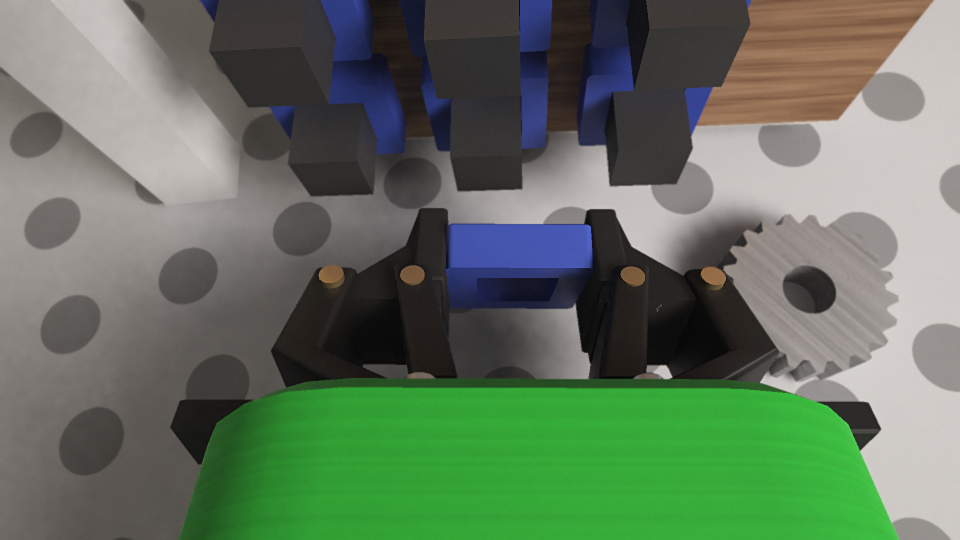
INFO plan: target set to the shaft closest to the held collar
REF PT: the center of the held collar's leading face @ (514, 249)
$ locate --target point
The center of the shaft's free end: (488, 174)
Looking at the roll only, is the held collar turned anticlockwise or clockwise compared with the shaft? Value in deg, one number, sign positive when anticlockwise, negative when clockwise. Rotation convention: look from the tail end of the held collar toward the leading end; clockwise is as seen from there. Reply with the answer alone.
-4.8

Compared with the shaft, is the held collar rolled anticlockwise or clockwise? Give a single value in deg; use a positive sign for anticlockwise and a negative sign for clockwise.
-4.8

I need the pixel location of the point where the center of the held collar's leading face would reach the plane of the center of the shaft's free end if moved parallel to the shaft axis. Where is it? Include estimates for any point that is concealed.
(512, 167)

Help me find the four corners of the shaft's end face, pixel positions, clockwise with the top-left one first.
(450, 157), (521, 154), (522, 189), (457, 191)

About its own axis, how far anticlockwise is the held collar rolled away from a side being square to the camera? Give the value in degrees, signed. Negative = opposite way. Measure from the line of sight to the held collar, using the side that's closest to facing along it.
-4.1

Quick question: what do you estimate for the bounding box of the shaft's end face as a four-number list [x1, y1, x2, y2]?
[450, 154, 522, 191]

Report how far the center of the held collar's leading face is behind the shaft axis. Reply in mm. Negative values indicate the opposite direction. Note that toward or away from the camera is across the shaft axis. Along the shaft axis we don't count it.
-2.9

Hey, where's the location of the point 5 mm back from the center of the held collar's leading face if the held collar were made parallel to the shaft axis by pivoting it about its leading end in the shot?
(515, 270)

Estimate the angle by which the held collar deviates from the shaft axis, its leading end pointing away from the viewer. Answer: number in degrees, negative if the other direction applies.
-1.5

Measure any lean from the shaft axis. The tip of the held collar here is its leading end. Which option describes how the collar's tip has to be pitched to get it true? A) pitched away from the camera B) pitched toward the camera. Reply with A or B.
A

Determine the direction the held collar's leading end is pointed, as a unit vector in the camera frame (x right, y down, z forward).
[0.00, -0.94, 0.33]

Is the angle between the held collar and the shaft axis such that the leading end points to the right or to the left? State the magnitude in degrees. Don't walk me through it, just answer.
0.0°

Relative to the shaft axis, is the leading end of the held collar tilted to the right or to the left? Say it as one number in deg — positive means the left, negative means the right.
0.0

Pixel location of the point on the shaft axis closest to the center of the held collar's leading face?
(488, 255)

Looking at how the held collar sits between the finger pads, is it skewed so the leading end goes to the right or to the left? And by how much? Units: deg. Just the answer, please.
0.1° left

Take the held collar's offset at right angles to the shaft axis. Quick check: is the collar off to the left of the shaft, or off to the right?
It's off to the right.

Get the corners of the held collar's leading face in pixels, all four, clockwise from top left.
(446, 222), (592, 223), (570, 271), (451, 271)

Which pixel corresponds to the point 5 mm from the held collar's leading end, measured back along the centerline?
(515, 270)
